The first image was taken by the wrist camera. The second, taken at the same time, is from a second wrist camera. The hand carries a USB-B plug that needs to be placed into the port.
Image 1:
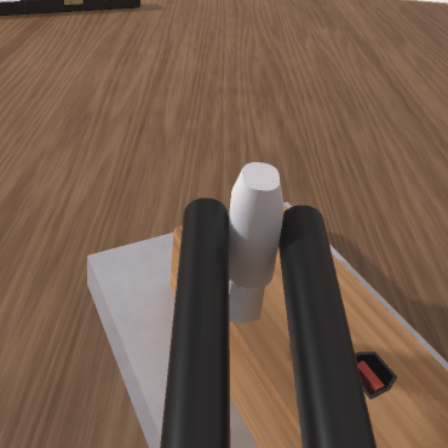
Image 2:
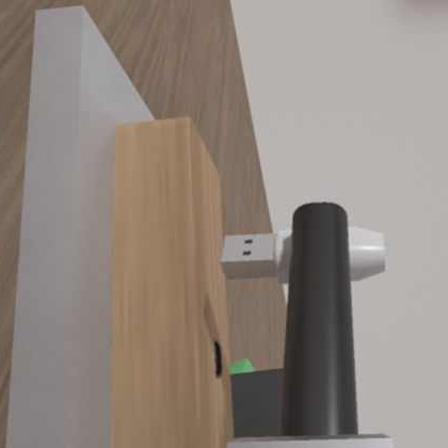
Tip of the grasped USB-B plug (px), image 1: (242, 307)
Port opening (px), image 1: (370, 371)
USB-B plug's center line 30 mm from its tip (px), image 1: (257, 199)
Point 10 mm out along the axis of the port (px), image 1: (378, 334)
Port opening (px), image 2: (218, 358)
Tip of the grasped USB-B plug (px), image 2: (225, 259)
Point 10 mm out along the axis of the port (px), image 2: (257, 354)
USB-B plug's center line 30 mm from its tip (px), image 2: (357, 253)
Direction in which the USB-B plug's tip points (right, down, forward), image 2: [-1.00, 0.05, 0.04]
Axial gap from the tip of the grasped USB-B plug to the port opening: 7.0 mm
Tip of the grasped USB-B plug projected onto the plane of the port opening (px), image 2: (194, 263)
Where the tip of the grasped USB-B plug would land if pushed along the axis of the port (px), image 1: (239, 332)
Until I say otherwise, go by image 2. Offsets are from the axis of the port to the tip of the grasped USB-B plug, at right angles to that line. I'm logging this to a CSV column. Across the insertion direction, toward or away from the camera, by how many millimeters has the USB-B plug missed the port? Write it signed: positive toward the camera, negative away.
16.8
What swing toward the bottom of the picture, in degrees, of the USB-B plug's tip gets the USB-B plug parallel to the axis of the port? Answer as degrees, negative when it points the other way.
4
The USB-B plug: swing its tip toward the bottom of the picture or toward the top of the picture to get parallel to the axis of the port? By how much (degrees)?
Down, 4°
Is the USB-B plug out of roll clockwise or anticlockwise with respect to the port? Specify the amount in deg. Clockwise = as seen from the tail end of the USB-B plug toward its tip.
Clockwise, 28°
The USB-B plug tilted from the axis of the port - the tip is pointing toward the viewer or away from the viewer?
Away
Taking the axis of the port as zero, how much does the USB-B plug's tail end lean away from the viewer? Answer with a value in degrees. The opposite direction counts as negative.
-3
